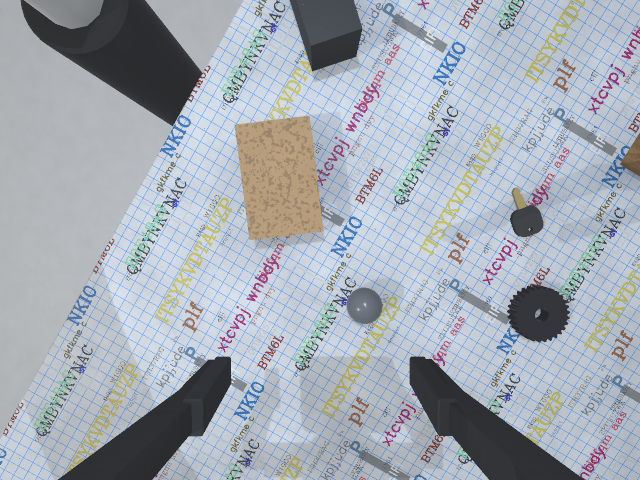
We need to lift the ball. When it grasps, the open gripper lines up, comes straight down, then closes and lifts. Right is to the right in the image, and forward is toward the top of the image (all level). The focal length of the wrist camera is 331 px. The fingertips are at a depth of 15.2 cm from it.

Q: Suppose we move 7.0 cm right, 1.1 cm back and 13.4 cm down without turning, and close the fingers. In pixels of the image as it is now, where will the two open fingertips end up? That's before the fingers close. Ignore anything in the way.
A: [353, 314] and [448, 313]

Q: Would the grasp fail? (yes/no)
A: yes

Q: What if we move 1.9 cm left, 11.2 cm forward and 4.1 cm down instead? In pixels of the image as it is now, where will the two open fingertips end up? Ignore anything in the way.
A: [215, 145] and [359, 144]

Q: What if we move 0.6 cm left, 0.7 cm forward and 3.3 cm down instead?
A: [235, 331] and [382, 331]

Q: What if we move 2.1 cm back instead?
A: [231, 415] and [407, 415]

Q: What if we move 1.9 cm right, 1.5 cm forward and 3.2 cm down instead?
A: [280, 318] and [428, 317]

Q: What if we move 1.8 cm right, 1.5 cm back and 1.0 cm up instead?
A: [266, 413] and [455, 413]

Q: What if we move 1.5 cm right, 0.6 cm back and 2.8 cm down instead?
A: [272, 358] and [421, 357]

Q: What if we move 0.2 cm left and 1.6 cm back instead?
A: [226, 404] and [403, 404]

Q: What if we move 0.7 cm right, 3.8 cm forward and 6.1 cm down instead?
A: [266, 268] and [394, 268]
